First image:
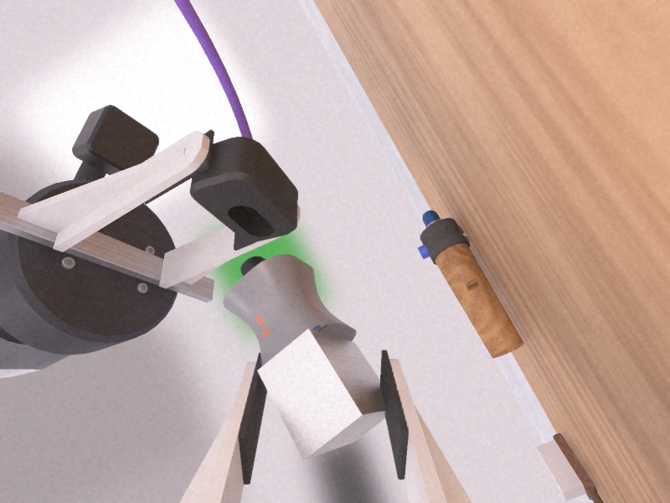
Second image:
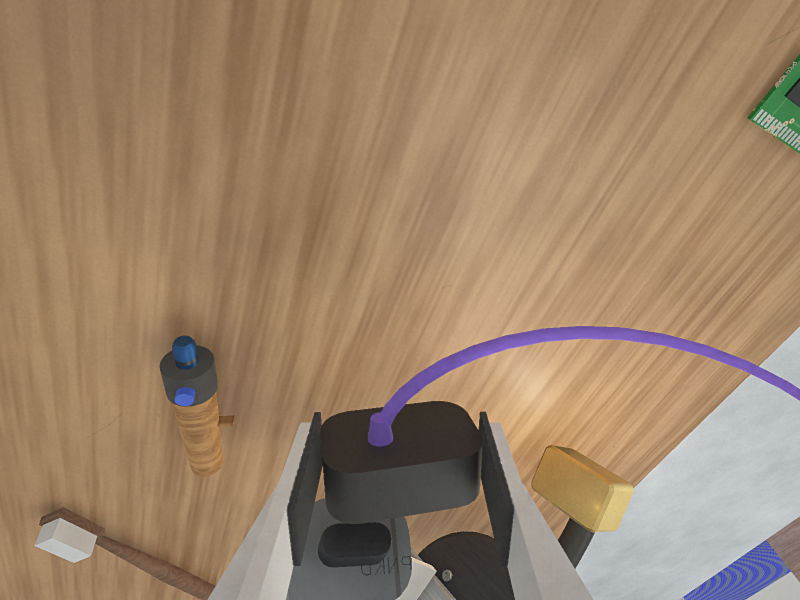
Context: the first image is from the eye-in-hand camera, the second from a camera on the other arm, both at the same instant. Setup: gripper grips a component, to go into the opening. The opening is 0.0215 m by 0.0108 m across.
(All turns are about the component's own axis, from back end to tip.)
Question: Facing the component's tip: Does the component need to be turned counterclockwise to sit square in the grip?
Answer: Yes
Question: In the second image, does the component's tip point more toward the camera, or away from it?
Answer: Toward
